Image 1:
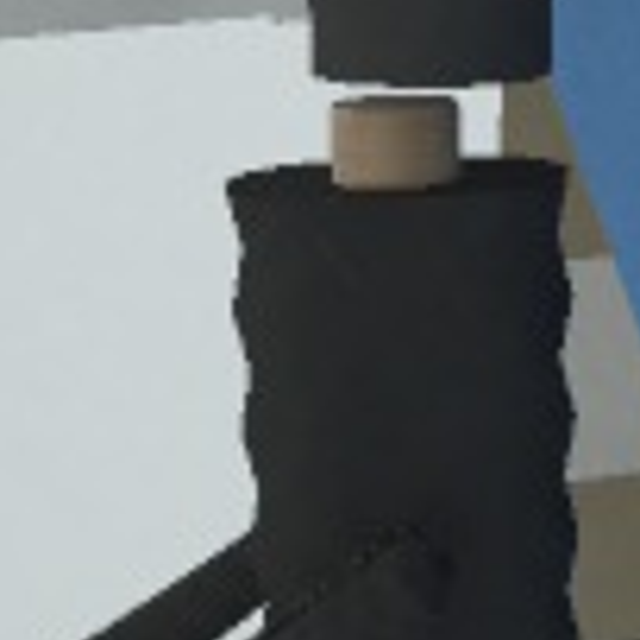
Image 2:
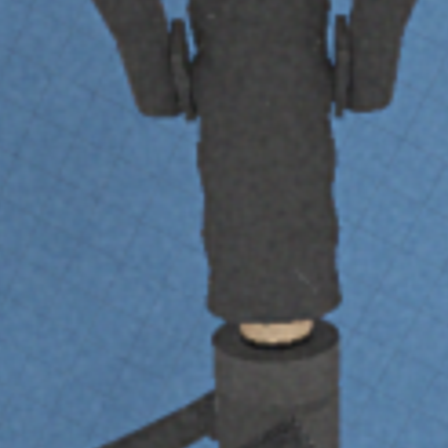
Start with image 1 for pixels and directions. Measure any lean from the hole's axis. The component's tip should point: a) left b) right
b

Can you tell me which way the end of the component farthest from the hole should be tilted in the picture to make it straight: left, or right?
Left

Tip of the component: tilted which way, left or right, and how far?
2.1° to the left

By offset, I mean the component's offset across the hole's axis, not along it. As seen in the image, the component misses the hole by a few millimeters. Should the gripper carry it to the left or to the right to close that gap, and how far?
To the right, 3 mm
